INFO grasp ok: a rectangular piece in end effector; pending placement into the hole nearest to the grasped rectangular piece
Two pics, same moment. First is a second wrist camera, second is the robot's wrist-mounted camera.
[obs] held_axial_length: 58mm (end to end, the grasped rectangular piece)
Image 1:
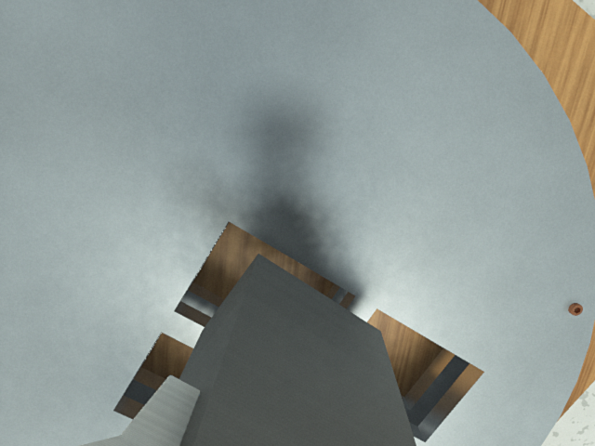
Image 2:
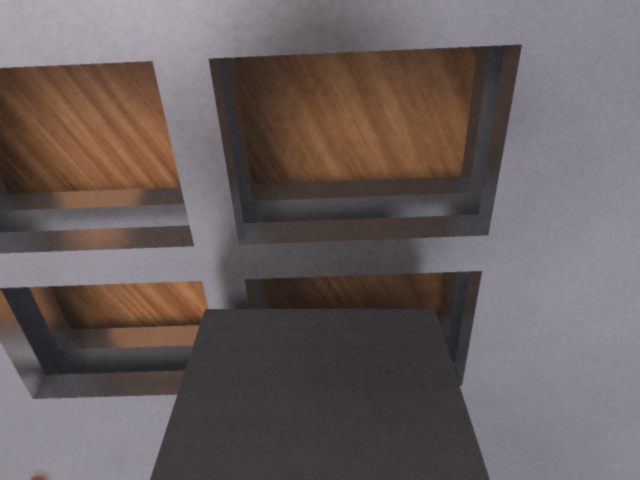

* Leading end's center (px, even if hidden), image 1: [291, 328]
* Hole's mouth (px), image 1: [265, 303]
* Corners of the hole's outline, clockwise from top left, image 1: [228, 221], [355, 296], [298, 376], [173, 311]
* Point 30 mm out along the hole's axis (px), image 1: [257, 366]
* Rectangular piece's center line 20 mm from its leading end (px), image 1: [286, 381]
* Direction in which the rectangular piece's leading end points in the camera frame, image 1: [0.01, -0.33, 0.94]
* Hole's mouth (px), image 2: [362, 337]
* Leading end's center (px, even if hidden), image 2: [319, 367]
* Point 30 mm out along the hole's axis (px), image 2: [375, 475]
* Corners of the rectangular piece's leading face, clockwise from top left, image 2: [213, 310], [426, 310], [413, 417], [226, 417]
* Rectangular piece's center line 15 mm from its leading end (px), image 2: [319, 428]
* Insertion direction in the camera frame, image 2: [0.00, -0.58, 0.81]
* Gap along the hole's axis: 7.2 mm
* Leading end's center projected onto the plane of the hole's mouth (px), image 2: [319, 340]
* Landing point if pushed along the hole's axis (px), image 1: [290, 315]
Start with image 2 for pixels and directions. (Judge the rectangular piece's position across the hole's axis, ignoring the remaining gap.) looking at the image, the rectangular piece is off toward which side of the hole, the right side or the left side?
the left side
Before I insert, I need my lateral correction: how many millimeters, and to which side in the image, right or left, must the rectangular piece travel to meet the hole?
8.8 mm, right
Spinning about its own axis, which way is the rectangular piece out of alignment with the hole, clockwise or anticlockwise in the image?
It's out clockwise.
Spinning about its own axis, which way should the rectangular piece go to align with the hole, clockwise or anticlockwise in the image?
It should go anticlockwise.
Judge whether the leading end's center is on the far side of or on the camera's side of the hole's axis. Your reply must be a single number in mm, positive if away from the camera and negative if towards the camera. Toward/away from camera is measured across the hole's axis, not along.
0.4
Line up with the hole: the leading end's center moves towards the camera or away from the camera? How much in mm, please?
0.4 mm towards
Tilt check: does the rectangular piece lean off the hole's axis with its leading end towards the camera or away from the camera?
Away
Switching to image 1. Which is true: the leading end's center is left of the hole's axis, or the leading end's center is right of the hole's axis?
Right
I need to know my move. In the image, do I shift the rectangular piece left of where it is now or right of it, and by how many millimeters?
Left of it, 7.9 mm
